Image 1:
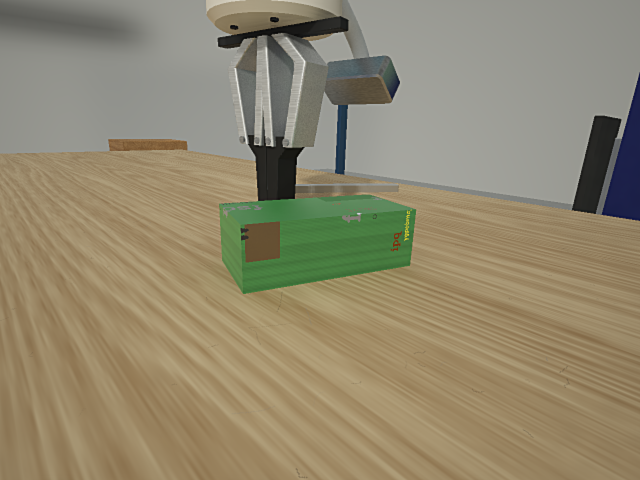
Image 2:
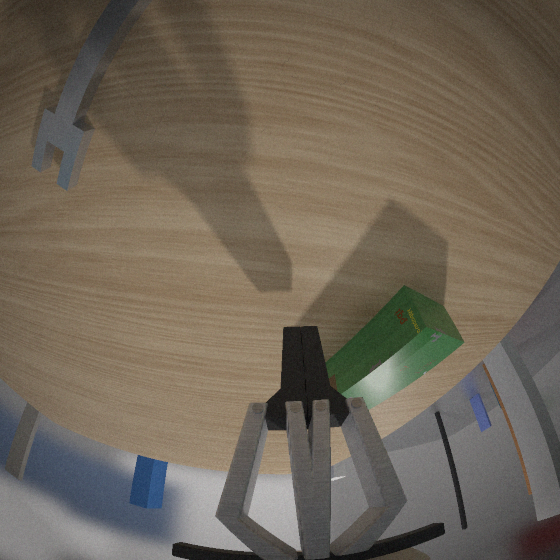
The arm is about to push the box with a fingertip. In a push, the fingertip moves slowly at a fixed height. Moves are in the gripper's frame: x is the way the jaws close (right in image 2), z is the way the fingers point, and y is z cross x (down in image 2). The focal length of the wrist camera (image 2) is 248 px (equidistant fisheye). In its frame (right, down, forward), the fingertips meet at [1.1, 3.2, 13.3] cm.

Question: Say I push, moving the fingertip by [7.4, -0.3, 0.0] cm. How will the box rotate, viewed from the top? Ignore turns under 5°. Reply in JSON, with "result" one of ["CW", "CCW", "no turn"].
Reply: {"result": "CW"}

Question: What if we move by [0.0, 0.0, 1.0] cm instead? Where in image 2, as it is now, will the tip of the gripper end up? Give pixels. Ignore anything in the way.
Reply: [298, 323]

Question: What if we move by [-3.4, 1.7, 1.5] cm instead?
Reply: [243, 336]
